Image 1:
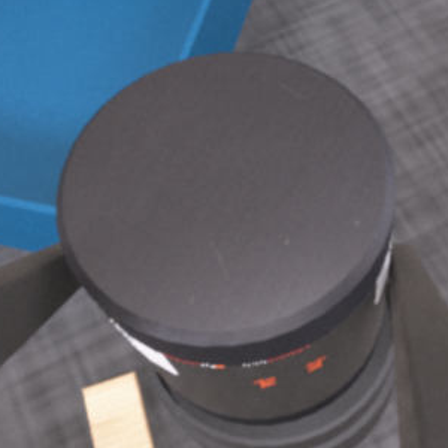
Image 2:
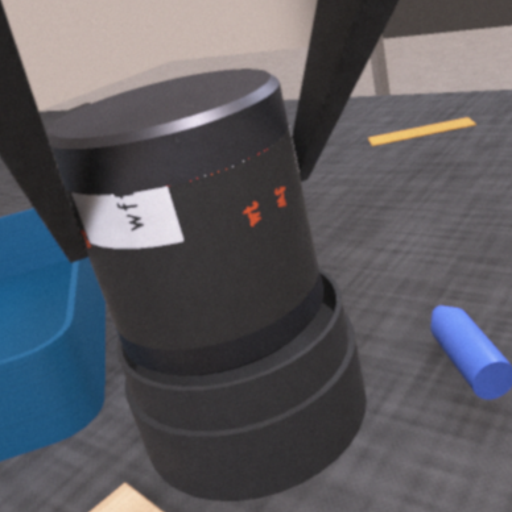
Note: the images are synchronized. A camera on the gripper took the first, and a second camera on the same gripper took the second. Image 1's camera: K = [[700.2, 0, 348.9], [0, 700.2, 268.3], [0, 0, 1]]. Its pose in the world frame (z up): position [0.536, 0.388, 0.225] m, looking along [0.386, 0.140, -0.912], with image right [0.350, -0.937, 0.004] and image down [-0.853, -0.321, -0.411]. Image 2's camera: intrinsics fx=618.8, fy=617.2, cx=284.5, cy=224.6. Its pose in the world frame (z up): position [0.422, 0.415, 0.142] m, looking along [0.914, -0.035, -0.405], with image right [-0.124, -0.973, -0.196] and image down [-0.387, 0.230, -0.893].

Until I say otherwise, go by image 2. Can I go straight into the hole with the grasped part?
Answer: Yes. It's lined up and straight, so push it straight in.
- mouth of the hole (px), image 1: (270, 315)
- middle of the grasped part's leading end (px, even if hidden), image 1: (266, 311)
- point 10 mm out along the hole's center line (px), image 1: (267, 301)
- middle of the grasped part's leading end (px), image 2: (224, 313)
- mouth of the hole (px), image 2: (229, 314)
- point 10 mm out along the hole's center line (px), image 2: (221, 287)
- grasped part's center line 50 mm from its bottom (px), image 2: (182, 168)
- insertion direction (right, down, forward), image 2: [0.20, 0.89, 0.41]
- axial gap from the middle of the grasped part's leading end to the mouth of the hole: 0.4 mm
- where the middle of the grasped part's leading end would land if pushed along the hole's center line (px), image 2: (224, 314)
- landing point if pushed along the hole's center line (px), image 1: (266, 311)
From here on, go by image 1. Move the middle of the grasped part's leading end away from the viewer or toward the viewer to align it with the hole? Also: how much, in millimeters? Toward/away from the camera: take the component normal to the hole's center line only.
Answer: toward, 1.3 mm
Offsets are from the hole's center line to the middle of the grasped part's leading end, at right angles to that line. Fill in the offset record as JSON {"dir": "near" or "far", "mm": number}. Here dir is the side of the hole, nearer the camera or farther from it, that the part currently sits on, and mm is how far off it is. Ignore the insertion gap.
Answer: {"dir": "far", "mm": 1.3}
